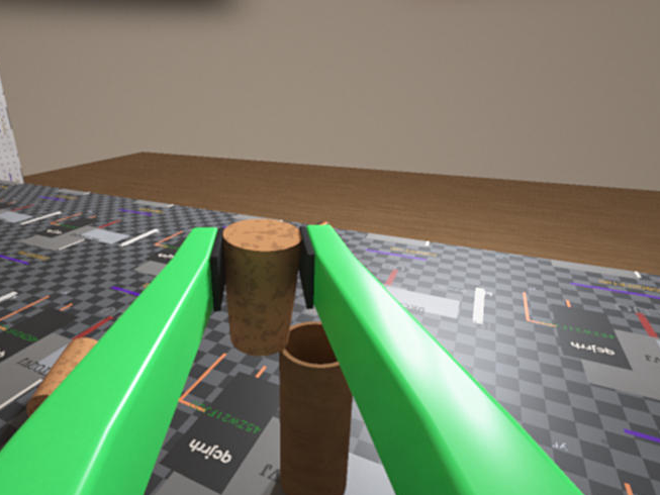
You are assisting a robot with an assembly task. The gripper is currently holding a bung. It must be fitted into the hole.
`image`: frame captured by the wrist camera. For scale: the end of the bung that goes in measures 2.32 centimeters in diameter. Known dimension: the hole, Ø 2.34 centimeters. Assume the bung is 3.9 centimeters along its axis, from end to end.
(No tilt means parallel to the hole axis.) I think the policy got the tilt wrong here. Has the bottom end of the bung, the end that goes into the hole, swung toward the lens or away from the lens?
away
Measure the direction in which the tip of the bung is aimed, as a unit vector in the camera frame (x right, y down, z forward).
[-0.04, 0.91, 0.41]
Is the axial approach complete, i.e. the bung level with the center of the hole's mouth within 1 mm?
yes
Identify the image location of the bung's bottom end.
[259, 336]
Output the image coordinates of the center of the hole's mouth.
[317, 342]
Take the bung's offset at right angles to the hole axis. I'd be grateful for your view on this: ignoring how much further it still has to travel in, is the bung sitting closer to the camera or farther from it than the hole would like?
farther
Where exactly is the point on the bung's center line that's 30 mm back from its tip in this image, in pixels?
[261, 260]
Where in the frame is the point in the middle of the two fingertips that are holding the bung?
[262, 250]
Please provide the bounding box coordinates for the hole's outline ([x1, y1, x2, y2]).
[283, 323, 351, 364]
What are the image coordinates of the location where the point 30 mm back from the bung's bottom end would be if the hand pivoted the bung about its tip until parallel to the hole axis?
[257, 258]
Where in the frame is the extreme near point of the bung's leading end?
[257, 356]
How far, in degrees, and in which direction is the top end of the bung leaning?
3.2° to the right
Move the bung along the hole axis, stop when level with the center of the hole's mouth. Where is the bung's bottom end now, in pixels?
[259, 339]
